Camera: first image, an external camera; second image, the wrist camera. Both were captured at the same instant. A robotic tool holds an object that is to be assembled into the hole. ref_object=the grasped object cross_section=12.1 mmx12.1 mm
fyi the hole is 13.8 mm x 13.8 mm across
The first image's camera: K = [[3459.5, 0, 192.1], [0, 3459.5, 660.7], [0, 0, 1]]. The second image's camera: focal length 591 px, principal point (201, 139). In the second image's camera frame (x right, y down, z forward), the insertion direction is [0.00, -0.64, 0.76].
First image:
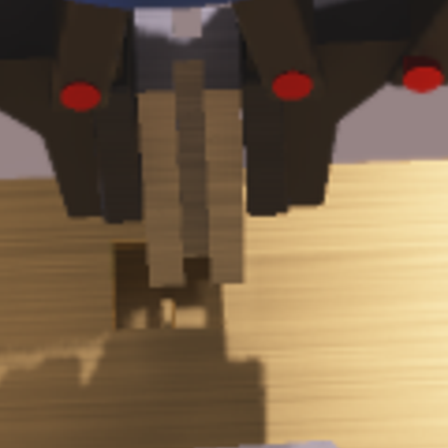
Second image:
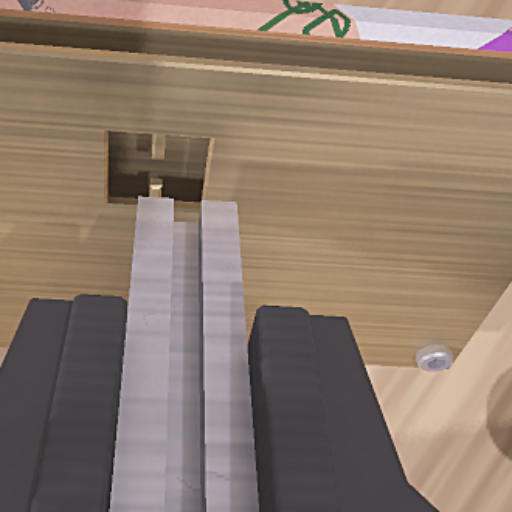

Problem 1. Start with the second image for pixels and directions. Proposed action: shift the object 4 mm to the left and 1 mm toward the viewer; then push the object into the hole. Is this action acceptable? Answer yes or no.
No. Swing the object's rear end 2° toward the viewer, pivoting on its tip. Then make that move, and slide it straight in.
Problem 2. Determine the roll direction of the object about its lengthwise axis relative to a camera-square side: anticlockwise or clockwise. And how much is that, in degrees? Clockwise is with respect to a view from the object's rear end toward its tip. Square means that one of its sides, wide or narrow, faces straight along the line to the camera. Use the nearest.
4° clockwise
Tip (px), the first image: (196, 245)
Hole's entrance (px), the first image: (167, 282)
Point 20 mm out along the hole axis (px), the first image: (160, 186)
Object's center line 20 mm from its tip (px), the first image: (192, 151)
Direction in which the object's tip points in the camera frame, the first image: [0.03, 0.47, 0.88]
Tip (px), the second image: (184, 230)
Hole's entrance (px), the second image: (156, 174)
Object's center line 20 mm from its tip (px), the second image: (181, 381)
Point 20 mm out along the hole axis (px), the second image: (147, 295)
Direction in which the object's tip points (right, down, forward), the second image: [-0.01, -0.67, 0.74]
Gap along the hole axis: 9 mm
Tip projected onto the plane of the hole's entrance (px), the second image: (185, 181)
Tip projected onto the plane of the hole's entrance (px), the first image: (198, 287)
